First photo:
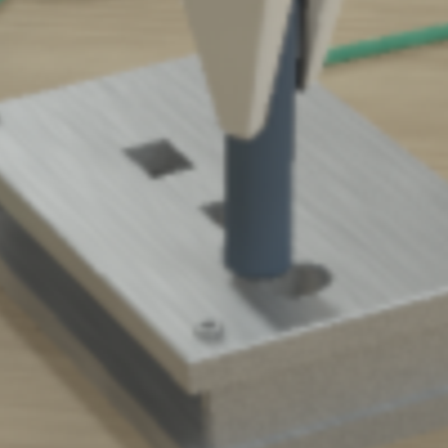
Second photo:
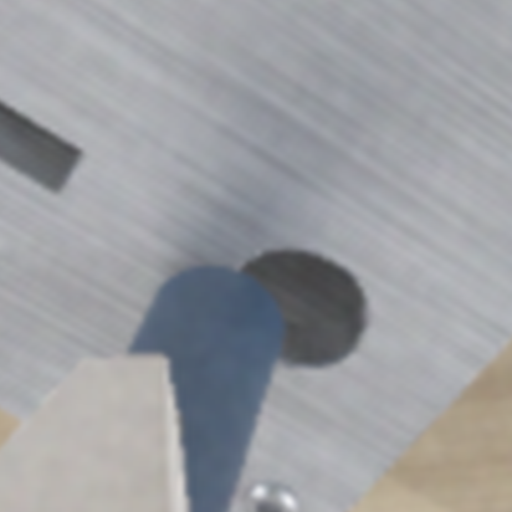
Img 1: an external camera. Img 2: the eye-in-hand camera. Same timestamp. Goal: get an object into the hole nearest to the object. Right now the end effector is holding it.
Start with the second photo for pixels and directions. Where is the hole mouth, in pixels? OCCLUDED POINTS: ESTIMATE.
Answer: (296, 310)
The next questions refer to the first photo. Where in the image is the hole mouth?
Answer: (294, 279)
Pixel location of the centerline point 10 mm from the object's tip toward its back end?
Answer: (258, 200)
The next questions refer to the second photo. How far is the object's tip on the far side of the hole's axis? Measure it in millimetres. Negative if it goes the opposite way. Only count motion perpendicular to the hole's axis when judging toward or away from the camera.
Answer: 2.4
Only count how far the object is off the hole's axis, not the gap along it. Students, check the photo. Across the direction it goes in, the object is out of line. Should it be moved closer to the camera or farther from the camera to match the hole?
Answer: Closer
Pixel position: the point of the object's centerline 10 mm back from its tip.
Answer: (189, 393)
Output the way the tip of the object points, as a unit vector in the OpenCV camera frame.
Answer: [0.02, -0.47, 0.88]
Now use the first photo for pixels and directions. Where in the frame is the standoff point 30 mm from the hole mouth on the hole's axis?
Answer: (279, 76)
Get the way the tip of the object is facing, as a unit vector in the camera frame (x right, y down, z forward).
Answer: [-0.01, 0.97, 0.23]
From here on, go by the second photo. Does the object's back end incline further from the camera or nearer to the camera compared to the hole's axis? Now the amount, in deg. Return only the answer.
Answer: 7.5 deg nearer
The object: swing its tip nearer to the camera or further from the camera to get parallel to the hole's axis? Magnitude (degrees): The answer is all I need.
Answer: 7.5 deg nearer
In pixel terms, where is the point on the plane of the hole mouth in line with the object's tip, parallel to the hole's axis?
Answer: (220, 314)
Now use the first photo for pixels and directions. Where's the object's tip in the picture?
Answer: (257, 270)
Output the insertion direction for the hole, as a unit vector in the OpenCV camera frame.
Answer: [0.09, 0.94, 0.32]
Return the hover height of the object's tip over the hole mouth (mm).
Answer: 0.7
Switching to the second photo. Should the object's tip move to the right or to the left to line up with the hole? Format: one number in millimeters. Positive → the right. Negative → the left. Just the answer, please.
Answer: 4.9
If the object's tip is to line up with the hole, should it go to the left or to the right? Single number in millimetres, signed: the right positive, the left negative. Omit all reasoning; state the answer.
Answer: 4.9
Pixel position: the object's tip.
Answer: (218, 319)
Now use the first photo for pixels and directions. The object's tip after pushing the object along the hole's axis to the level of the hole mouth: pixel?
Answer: (257, 274)
